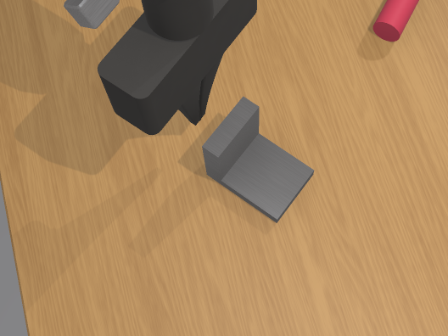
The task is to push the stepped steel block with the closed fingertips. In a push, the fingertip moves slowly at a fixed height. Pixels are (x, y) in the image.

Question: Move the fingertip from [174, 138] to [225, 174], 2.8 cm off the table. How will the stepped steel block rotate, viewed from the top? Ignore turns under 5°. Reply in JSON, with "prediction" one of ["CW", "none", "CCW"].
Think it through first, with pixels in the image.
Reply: In the image, it goes mostly right.
The center of mass is at [245, 155].
The push's line passes below the center of mass.
Pushing right, below the center of mass, turns it counterclockwise.
Answer: {"prediction": "CCW"}
